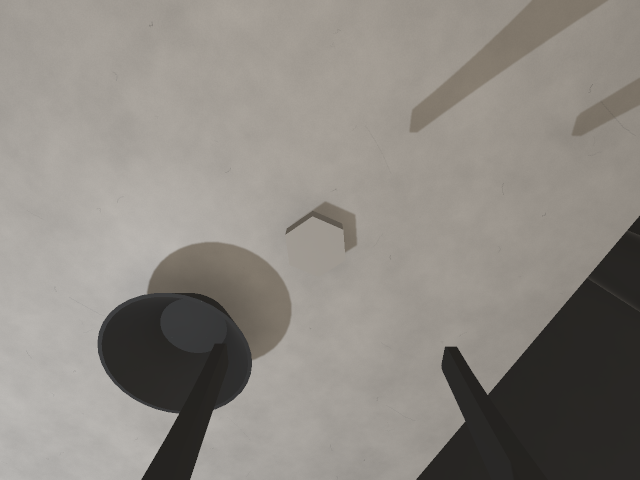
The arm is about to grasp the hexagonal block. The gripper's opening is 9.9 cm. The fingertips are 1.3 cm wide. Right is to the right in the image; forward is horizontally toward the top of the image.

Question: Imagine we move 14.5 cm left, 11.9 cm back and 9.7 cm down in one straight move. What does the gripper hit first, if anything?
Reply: Nothing
